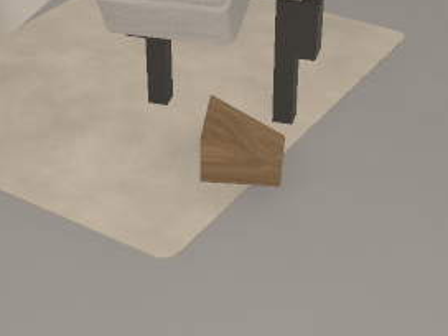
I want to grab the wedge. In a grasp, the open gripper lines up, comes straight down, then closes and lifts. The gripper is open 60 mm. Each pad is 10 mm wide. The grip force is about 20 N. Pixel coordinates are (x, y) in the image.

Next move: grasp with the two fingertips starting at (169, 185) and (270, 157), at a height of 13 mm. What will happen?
It slips out of the fingers as they lift.
